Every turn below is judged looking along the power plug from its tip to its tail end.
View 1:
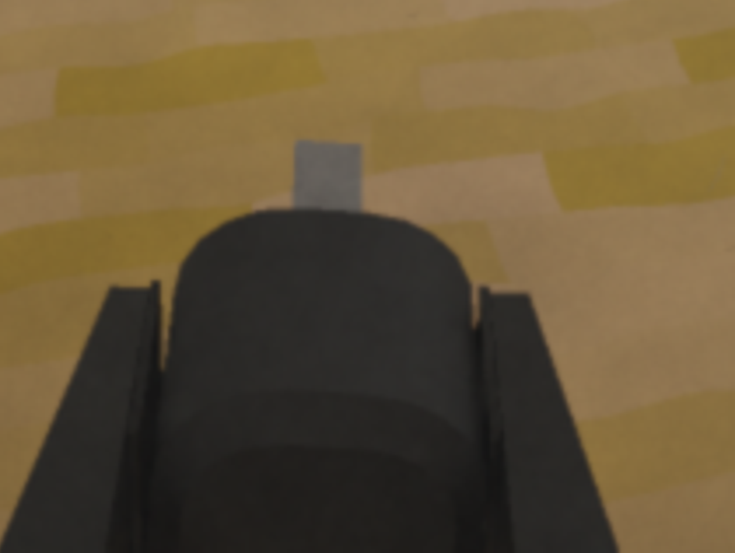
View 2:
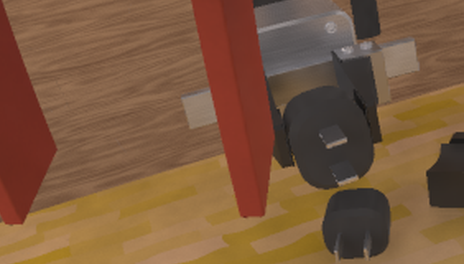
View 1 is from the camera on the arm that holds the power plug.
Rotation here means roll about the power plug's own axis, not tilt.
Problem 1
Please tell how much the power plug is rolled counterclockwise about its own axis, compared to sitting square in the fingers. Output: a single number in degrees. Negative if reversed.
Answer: 4
